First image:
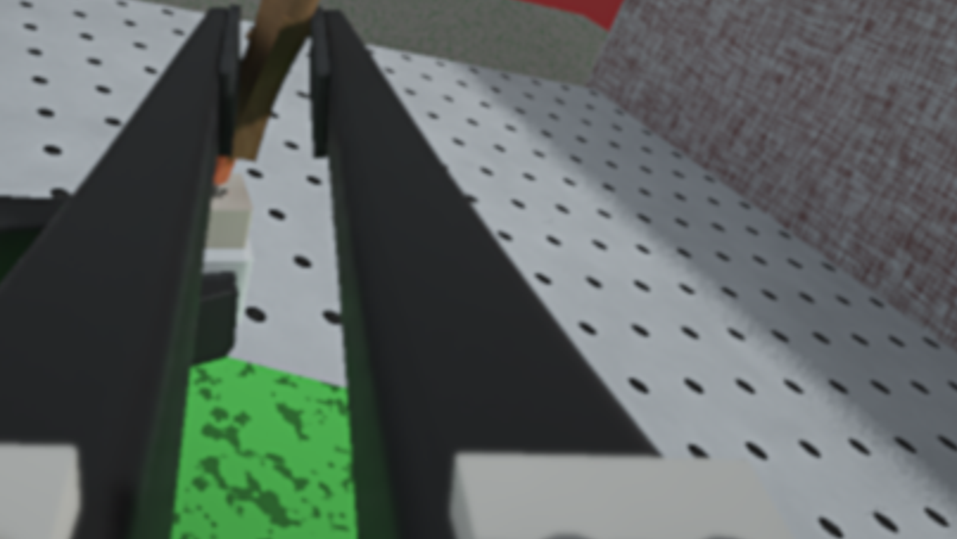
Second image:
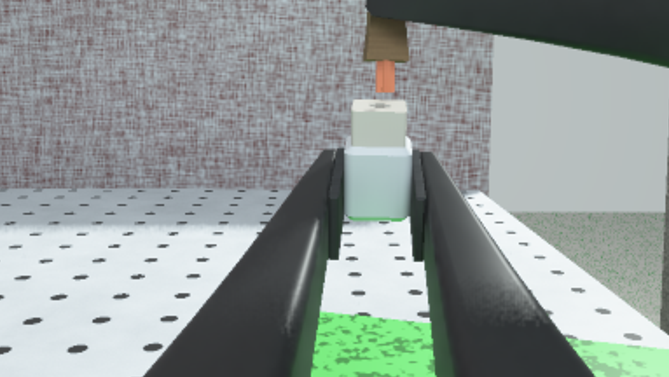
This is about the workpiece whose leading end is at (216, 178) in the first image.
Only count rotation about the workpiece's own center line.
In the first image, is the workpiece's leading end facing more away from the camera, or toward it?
away

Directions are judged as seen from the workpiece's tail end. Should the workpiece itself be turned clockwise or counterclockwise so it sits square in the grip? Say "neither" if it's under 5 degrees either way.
clockwise

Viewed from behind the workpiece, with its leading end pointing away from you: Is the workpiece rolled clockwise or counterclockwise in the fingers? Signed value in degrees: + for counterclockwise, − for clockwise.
25

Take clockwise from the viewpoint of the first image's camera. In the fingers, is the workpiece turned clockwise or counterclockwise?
counterclockwise
